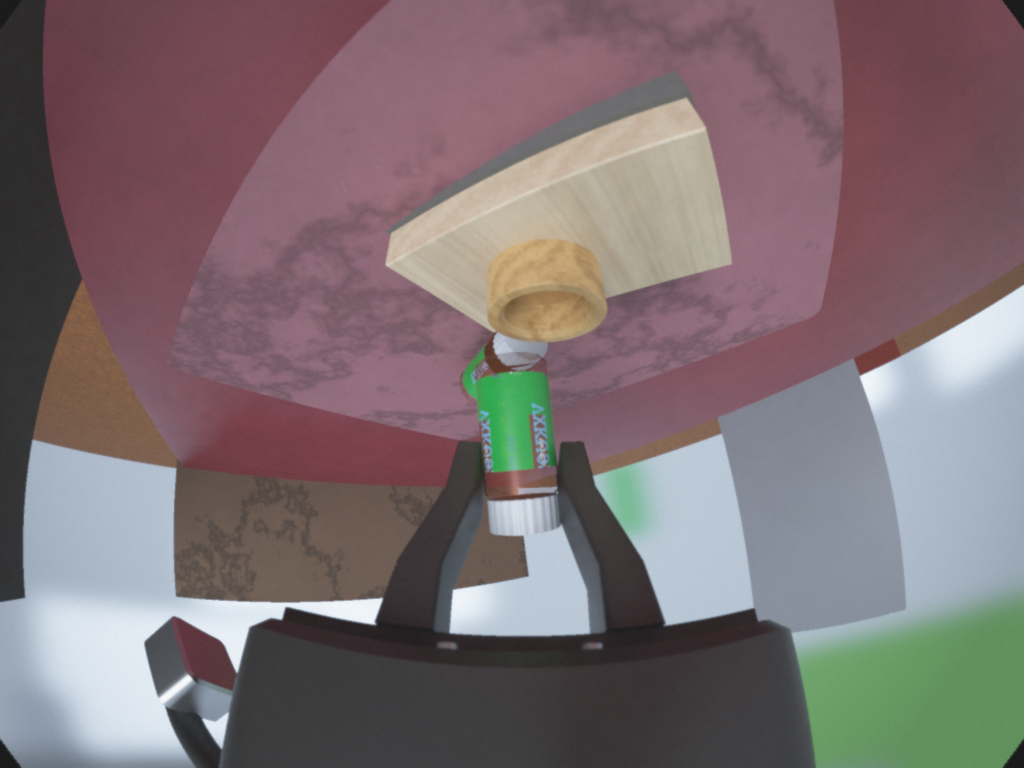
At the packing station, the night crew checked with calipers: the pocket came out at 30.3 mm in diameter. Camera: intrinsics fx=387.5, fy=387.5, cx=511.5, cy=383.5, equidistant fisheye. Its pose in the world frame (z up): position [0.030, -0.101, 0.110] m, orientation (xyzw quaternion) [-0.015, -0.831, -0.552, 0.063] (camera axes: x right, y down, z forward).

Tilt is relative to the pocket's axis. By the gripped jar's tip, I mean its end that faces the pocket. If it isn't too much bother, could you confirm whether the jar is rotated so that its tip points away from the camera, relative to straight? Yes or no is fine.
No

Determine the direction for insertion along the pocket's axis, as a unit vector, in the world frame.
[-0.09, -0.07, -0.99]
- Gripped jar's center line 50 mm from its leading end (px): (522, 493)

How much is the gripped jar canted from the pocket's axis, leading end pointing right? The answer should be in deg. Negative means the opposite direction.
-3

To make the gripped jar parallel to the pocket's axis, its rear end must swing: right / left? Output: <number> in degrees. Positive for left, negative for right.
3
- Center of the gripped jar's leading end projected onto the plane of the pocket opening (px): (509, 341)
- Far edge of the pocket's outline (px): (546, 336)
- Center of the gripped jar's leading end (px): (510, 360)
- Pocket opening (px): (547, 317)
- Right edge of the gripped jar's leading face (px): (540, 357)

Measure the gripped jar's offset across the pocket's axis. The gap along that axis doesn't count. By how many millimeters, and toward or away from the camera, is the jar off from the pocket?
18.5 mm away from the camera.
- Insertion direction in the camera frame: [-0.02, -0.94, 0.33]

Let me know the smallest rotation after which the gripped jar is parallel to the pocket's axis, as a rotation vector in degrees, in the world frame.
[7, 4, -1]

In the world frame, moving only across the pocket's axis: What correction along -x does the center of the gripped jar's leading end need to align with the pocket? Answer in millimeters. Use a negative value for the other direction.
12.0
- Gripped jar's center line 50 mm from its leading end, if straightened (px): (513, 494)
